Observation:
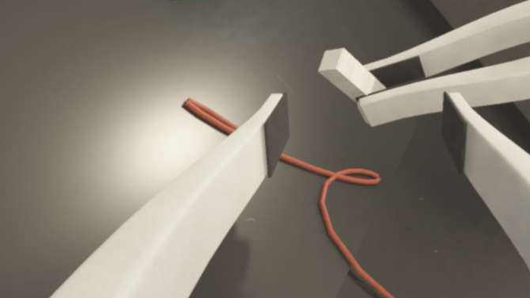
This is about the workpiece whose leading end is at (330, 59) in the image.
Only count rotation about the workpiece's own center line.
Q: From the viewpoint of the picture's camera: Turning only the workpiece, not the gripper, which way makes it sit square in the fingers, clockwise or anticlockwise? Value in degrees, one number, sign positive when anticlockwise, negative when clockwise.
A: 26
